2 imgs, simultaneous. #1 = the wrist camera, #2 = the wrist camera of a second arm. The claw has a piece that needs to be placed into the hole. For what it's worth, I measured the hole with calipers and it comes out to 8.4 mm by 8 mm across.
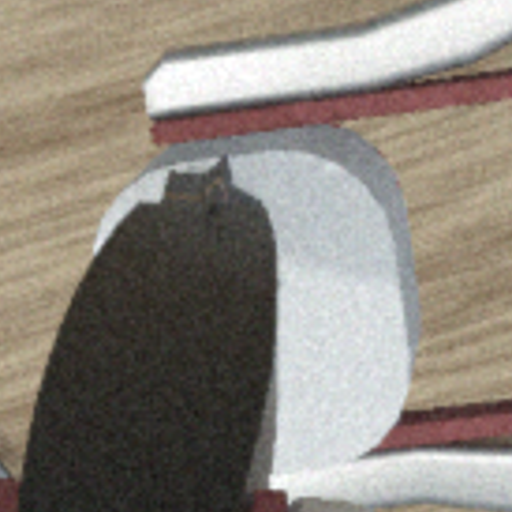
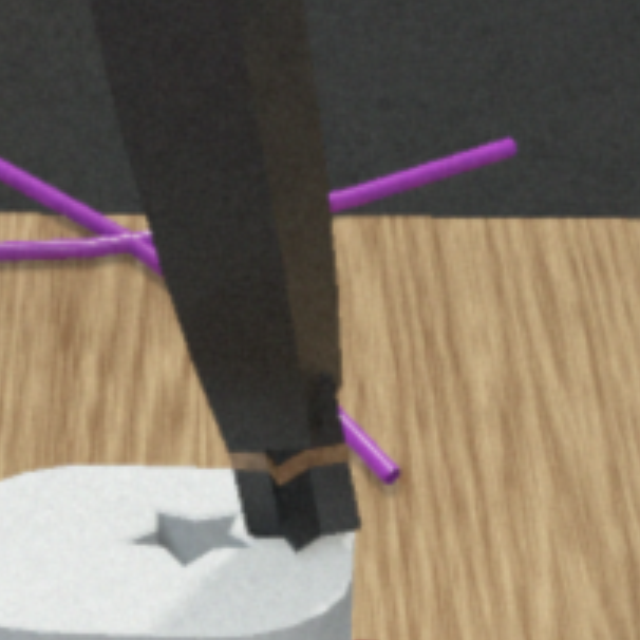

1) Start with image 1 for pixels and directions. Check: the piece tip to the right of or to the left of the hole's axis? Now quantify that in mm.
1 mm left
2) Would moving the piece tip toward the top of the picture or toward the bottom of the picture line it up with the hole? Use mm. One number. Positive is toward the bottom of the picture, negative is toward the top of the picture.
7
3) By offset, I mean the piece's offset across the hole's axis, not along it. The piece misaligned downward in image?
No
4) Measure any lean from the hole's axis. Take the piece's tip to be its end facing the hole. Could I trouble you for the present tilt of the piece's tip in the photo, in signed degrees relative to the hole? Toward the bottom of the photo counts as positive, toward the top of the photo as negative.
-11°
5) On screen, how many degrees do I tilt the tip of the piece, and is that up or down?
11°, down
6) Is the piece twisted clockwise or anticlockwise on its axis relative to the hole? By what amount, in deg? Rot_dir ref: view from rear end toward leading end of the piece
10° clockwise
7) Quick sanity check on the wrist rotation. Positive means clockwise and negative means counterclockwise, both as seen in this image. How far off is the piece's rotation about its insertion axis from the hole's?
10°
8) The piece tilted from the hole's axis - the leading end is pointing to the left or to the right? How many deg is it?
3° left
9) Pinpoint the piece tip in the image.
(211, 198)
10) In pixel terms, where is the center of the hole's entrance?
(226, 289)
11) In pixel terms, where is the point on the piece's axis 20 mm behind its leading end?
(186, 307)
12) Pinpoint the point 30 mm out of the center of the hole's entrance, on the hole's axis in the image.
(164, 394)
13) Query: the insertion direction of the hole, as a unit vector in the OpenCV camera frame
[0.10, -0.28, 0.96]
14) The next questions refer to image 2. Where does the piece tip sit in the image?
(308, 525)
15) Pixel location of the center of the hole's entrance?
(191, 533)
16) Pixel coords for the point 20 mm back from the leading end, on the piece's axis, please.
(246, 219)
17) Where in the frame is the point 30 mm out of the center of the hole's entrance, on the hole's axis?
(185, 49)
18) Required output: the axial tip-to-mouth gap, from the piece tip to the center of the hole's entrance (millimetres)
1
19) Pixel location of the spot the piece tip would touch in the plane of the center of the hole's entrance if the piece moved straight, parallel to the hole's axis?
(308, 538)
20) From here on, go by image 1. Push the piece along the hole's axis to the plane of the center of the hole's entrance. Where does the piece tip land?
(213, 196)
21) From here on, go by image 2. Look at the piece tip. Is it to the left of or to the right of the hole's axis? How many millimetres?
7 mm right
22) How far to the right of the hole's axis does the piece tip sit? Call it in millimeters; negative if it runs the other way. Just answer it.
7
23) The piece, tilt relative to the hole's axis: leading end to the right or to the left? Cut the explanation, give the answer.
Right
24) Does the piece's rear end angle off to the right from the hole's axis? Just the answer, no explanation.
No
